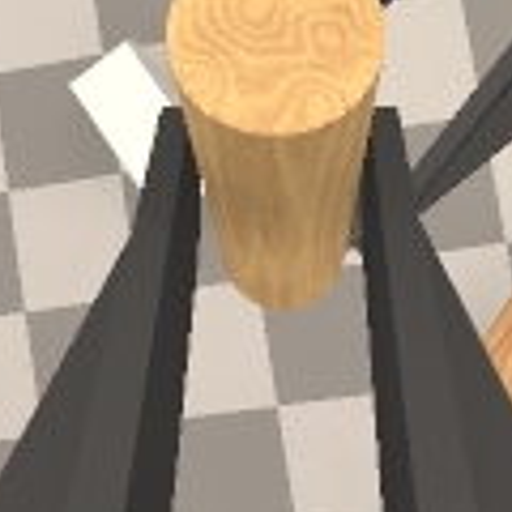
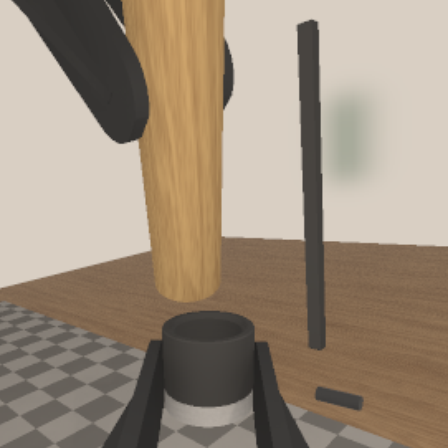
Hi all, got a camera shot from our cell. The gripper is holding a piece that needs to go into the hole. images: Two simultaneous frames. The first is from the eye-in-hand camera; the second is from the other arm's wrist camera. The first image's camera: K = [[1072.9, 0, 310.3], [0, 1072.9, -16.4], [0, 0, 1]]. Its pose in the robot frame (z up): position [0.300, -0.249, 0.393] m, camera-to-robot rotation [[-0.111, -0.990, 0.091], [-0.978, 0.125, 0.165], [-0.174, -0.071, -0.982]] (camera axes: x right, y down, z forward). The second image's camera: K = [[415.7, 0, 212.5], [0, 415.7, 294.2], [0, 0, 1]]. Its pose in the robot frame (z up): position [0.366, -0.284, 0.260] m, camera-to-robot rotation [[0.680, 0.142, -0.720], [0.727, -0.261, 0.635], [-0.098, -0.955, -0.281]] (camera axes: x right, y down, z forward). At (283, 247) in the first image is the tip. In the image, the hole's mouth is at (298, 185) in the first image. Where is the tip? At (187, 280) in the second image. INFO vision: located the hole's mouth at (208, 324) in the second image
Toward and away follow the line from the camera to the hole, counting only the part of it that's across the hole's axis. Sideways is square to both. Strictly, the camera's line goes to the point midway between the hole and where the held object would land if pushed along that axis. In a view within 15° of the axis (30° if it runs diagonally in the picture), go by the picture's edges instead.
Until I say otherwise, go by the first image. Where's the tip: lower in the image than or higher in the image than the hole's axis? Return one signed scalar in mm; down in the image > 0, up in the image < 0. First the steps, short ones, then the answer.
Tip at (283, 247), hole at (298, 185)
Gap along the axis ≈ 11.1 mm
Pushed straight in, it lands at (302, 239)
Its miss has a component of 52.5 px down in the image
Scale that way ≈ 6.3 px/mm
Offset = 52.5 / 6.3 = 8.3 mm
Answer: 8.3
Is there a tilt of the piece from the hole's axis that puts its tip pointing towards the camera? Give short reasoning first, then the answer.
Tip at (283, 247)
50 mm back along its center line: (280, 143)
If it were straight, that would be at (156, 302)
The difference has a component of 150.7 px towards the camera
At about 8.79 px/mm, that's 150.7 / 8.79 = 17.1 mm
Its back end leans asin(17.1 / 50) = 20° that way, so its tip points away from the camera
Answer: No
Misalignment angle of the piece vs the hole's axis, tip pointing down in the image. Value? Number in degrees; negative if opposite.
14
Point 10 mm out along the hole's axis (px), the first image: (281, 189)
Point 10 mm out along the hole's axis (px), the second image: (207, 289)
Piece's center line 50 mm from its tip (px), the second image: (178, 90)
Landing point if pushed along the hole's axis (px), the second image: (188, 317)
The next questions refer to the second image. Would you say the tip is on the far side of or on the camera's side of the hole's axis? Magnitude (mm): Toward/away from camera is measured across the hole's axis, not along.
Far side, 6.6 mm
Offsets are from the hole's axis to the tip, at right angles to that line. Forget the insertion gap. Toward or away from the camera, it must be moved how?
Toward the camera
